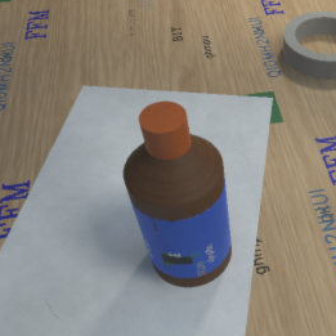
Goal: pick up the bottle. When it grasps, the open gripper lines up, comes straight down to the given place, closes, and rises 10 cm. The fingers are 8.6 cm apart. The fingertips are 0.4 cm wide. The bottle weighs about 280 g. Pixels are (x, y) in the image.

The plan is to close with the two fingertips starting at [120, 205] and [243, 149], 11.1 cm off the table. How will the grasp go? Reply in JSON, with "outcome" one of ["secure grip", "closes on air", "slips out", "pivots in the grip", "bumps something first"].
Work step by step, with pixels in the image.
Way in: clear.
The fingers overlap it by 1.3 cm from their tips.
They meet a corner or a slope.
That's too steep for friction to hold.
Answer: {"outcome": "slips out"}
